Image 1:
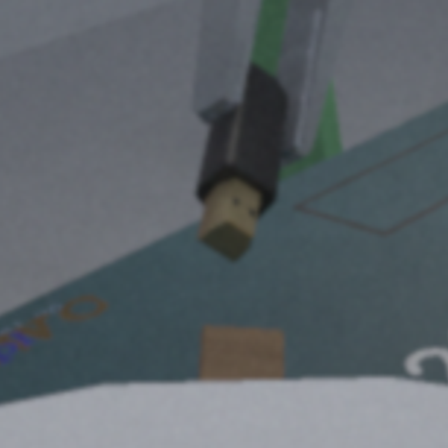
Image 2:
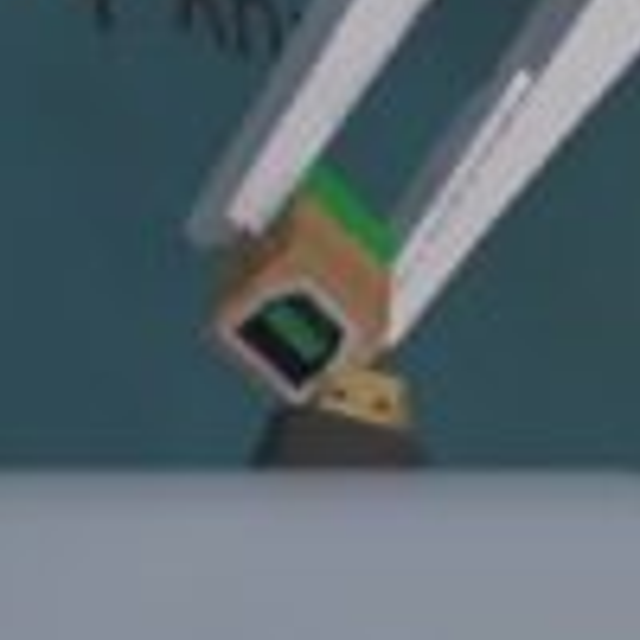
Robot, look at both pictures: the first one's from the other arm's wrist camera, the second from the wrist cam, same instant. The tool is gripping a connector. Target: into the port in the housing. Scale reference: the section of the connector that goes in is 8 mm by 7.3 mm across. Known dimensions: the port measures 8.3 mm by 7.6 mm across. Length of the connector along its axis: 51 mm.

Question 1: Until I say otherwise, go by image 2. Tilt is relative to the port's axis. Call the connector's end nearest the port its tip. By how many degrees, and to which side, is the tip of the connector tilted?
5° to the right
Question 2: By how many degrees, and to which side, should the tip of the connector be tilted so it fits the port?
5° to the left
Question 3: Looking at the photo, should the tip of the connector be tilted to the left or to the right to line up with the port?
To the left.
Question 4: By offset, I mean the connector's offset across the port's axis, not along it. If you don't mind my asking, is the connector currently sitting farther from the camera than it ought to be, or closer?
closer
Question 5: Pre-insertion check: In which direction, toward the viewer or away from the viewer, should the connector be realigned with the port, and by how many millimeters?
Away from the viewer, 4 mm
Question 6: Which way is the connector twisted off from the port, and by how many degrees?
Counterclockwise, 34°
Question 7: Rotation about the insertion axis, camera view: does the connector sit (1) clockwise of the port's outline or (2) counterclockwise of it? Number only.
2
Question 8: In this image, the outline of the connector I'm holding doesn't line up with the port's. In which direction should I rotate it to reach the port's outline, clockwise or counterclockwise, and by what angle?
Clockwise, 34°.
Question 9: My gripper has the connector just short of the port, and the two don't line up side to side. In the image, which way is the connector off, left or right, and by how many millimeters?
Right, 6 mm
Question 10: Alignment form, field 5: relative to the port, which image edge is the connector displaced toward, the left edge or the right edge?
Right edge
